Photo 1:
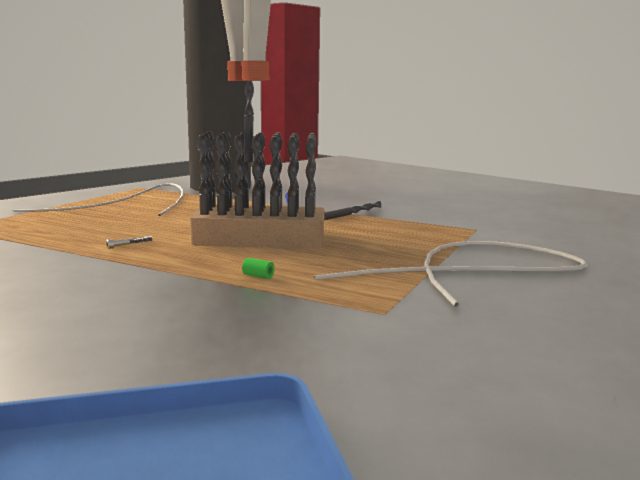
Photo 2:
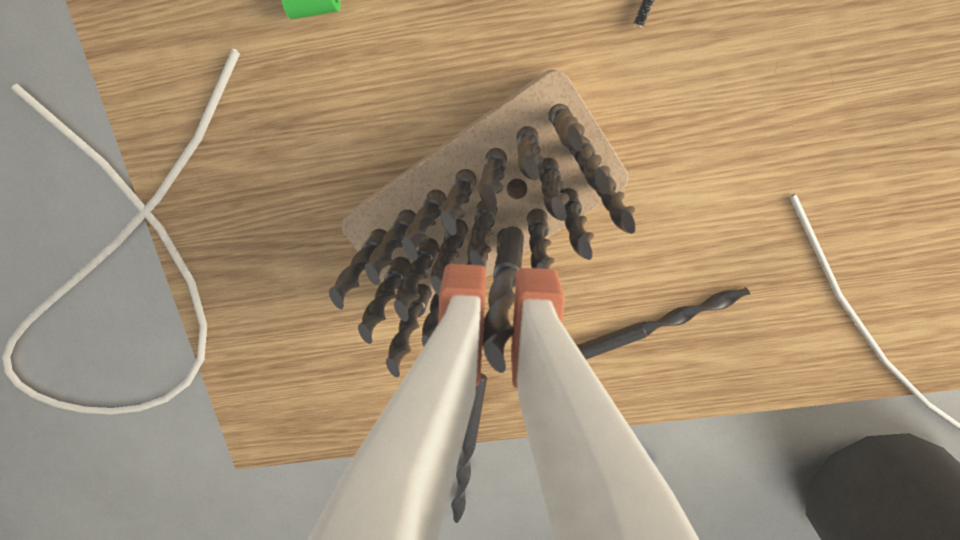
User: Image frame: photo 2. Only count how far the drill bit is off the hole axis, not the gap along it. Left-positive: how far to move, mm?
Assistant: -1.5 mm

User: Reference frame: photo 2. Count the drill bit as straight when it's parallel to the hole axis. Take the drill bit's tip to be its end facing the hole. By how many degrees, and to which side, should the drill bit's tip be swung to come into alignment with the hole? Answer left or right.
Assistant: 2 degrees, left

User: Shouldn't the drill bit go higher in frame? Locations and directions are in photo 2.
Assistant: Yes

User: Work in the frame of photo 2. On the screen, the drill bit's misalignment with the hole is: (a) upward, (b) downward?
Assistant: (b) downward
